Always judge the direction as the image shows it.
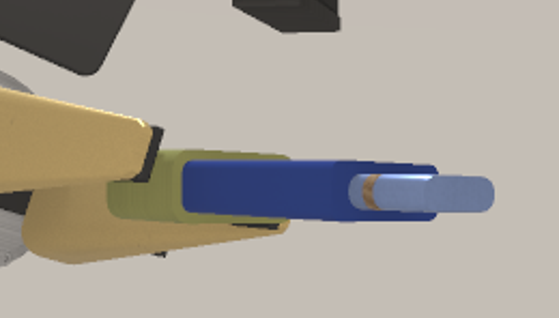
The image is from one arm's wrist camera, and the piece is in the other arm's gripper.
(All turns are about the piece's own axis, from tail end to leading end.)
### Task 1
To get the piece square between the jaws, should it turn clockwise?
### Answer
Yes
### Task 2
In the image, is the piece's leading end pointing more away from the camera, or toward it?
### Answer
Toward
